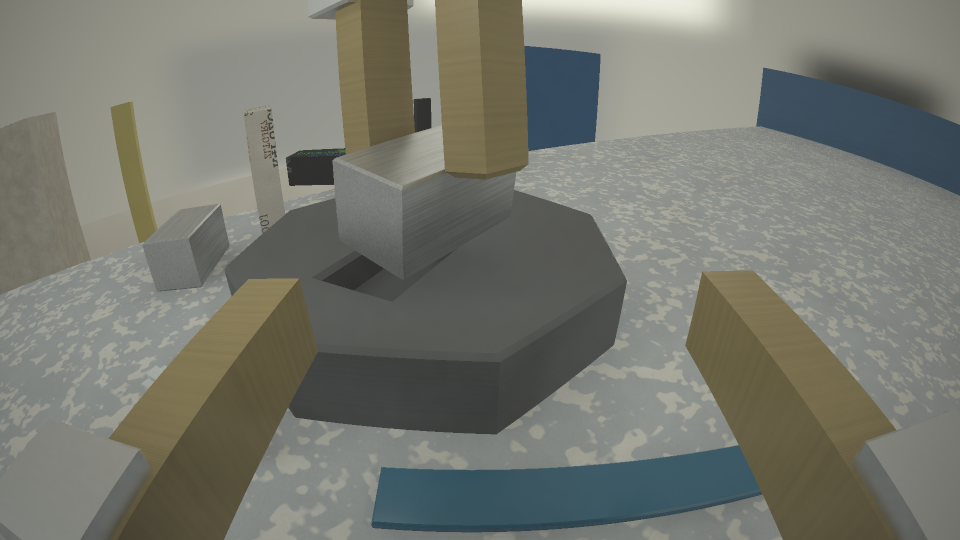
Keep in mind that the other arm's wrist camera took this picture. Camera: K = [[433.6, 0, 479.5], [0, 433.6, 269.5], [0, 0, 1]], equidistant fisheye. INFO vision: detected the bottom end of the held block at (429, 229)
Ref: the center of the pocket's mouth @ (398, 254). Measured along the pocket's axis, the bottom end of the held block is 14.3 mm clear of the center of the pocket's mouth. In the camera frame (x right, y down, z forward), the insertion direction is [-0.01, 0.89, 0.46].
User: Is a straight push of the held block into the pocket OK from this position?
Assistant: Not yet. Tilt the held block's tail end 3° left and 9° away from the camera, pivoting on its leading end. Twist it 13° counterclockwise, as seen from its tail end. Move the held block 11 mm left and 13 mm away from the camera. Then guide it straight in.
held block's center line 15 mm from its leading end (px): (430, 187)
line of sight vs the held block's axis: 59°
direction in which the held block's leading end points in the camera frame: [-0.08, 0.81, 0.58]
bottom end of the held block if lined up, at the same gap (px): (395, 217)
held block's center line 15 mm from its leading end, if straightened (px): (427, 185)
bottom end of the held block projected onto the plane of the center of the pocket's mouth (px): (431, 268)
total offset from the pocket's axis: 17 mm
